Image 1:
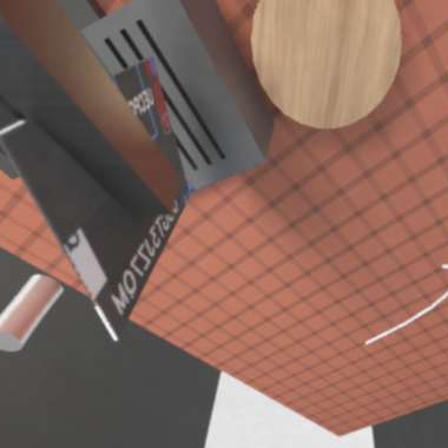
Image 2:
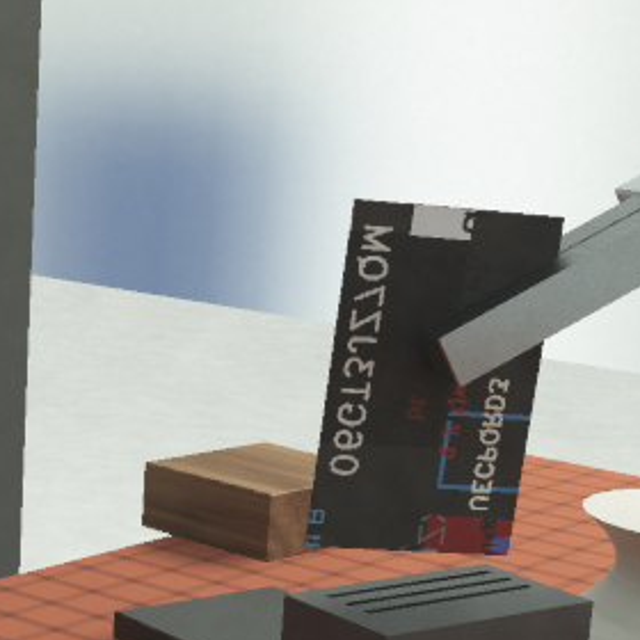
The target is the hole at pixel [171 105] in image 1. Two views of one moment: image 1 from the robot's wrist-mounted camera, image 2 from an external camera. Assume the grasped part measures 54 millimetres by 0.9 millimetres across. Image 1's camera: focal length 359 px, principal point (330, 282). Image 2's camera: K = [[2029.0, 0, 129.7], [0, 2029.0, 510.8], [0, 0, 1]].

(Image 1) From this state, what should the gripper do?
Tilt the grasped part's back end 3° down in the image, pivoting on its tip. Turn it 21° counterclockwise, as seen from its back end. Move the grasped part 1.5 mm left and 7.7 mm up in the image. Then guide it straight in.
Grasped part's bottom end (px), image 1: (173, 134)
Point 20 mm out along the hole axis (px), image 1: (155, 122)
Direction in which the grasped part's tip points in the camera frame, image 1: [-0.07, -0.64, 0.76]
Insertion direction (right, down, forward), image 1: [-0.03, -0.69, 0.73]
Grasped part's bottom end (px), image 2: (407, 550)
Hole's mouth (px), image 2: (430, 591)
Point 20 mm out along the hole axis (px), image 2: (437, 514)
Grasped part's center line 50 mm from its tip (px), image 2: (437, 354)
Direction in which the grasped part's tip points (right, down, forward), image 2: [-0.11, 0.96, 0.26]
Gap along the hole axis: 11.1 mm
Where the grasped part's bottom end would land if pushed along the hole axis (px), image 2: (403, 593)
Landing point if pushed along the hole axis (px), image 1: (180, 124)
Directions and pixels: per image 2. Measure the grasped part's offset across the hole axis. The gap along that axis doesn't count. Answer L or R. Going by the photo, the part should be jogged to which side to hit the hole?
R
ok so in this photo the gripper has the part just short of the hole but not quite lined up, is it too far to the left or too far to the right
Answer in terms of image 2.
too far to the left
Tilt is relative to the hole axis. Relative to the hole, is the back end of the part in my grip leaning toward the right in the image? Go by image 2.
Yes
